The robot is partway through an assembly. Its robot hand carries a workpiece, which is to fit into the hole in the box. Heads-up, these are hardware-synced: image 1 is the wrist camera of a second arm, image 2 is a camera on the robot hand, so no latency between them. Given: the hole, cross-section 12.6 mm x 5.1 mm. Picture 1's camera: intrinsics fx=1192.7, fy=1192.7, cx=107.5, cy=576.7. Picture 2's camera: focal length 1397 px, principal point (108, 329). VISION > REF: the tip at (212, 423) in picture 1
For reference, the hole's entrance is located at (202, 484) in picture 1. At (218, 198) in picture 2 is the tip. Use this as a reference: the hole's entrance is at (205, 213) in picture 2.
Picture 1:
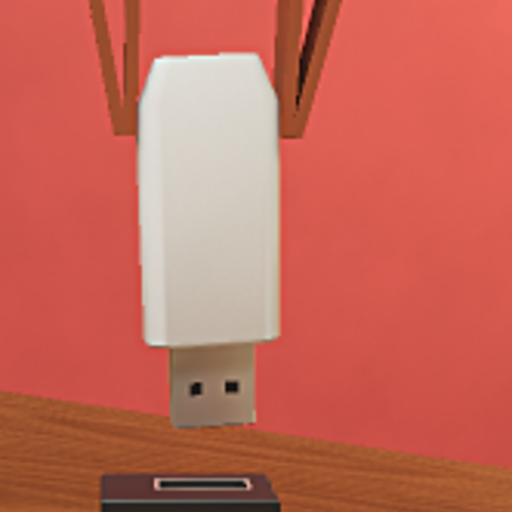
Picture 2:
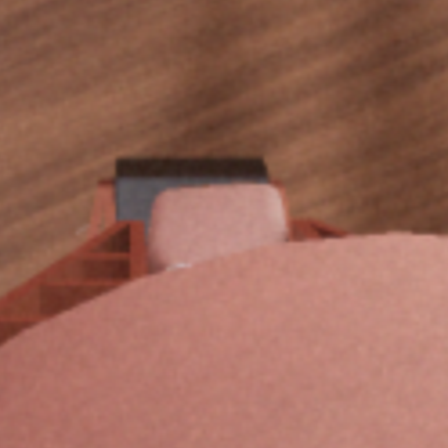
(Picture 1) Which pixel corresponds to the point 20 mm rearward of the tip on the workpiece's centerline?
(209, 284)
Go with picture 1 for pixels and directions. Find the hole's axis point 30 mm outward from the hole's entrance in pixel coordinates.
(208, 272)
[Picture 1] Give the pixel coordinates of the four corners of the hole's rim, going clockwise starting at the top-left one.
(158, 479), (243, 479), (247, 489), (159, 489)
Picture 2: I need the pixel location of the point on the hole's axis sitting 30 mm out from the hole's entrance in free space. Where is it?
(213, 262)
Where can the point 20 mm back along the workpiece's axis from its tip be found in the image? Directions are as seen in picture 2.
(217, 229)
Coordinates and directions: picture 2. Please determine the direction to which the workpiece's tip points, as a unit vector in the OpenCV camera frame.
[0.08, -0.31, 0.95]
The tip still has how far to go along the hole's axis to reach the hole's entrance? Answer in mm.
7.9 mm
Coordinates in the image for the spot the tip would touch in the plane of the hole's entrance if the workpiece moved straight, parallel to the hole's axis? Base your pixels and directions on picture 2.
(215, 187)
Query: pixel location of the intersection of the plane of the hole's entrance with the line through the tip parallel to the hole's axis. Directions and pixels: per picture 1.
(210, 476)
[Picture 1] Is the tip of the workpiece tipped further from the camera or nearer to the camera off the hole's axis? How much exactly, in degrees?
0.5 degrees further
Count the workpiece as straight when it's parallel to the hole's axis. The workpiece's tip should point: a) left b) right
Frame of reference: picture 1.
a
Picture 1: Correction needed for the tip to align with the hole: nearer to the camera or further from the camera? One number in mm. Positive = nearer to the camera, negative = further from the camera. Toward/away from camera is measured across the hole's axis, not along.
4.5
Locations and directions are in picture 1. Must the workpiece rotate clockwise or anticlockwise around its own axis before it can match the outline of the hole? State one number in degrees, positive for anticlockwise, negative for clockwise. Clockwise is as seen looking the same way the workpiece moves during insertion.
-4.2
